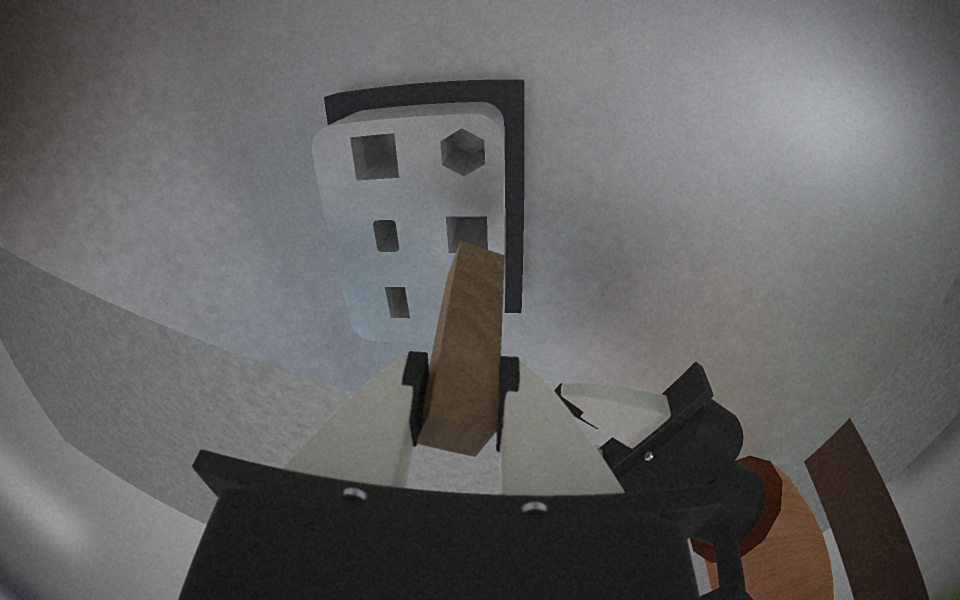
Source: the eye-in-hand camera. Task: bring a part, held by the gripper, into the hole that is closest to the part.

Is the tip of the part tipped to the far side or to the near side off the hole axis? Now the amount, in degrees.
Near side, 6.8°

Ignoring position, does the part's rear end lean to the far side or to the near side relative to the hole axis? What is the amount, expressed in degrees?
Far side, 6.8°

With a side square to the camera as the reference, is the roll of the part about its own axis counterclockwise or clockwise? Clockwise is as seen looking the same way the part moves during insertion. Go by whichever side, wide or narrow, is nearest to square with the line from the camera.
Clockwise

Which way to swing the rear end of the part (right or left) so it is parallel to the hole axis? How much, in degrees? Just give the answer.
Left, 1.4°

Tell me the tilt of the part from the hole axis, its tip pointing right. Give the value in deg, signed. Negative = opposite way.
-1.4

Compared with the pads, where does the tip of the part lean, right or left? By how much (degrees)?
Right, 1.1°

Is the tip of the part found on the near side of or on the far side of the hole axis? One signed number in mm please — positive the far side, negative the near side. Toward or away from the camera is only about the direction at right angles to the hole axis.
-1.5

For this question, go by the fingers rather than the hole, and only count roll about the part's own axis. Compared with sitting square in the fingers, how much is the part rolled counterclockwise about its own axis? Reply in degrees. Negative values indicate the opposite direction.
-17.8

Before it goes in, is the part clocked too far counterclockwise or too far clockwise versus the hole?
clockwise

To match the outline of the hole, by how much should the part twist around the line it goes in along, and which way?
Anticlockwise, 21.4°.
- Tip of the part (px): (475, 265)
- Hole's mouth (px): (467, 235)
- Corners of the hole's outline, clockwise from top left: (445, 216), (487, 216), (488, 252), (448, 252)
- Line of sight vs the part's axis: 37.3°
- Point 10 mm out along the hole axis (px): (465, 244)
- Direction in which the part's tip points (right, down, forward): [0.07, -0.67, 0.74]
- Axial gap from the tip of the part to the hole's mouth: 28.2 mm
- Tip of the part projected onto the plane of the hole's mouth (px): (480, 234)
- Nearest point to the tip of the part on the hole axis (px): (460, 265)
